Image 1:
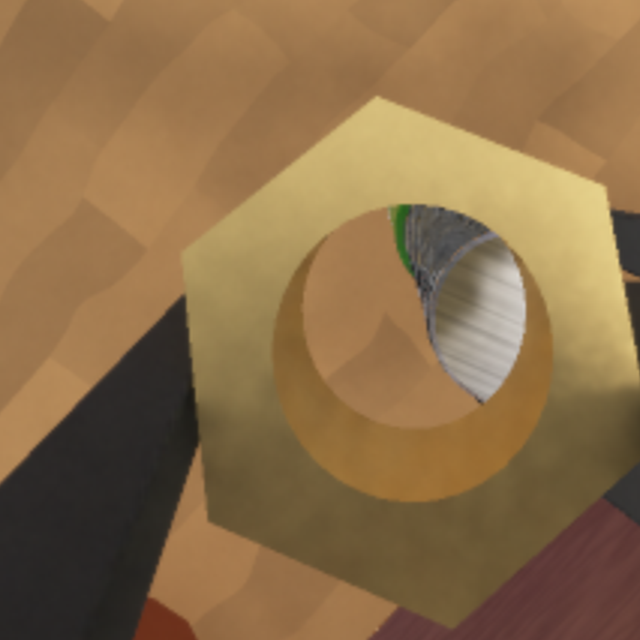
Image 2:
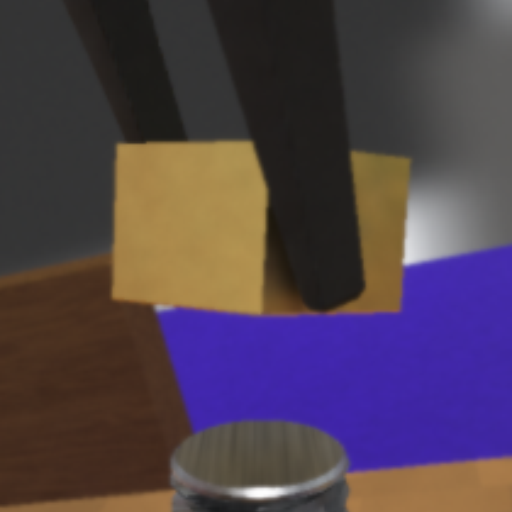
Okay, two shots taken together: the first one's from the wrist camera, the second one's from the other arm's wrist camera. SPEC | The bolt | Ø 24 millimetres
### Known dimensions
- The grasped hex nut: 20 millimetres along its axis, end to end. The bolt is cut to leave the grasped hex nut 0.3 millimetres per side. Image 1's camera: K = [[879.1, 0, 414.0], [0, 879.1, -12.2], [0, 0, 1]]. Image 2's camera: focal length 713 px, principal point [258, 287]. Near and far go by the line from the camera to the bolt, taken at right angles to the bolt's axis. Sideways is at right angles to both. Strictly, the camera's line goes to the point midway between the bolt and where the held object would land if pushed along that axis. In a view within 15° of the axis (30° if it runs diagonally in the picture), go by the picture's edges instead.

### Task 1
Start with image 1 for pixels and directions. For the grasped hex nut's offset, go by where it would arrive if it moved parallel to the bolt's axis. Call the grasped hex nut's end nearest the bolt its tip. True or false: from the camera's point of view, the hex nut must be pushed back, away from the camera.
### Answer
True

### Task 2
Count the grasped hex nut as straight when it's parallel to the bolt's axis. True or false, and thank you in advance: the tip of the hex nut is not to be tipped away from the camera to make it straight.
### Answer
True
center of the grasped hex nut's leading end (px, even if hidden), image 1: [414, 308]
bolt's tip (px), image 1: [518, 318]
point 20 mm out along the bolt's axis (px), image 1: [552, 372]
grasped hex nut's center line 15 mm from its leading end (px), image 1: [413, 336]
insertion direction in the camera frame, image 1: [-0.06, 0.08, 0.99]
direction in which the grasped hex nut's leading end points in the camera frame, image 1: [0.01, 0.19, 0.98]
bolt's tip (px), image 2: [258, 450]
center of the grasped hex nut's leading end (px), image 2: [254, 297]
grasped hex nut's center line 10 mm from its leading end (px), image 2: [258, 230]
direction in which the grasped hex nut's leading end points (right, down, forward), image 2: [-0.05, 1.00, 0.08]
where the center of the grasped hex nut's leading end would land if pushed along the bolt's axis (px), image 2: [257, 407]
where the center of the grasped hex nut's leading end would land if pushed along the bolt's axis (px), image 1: [405, 271]
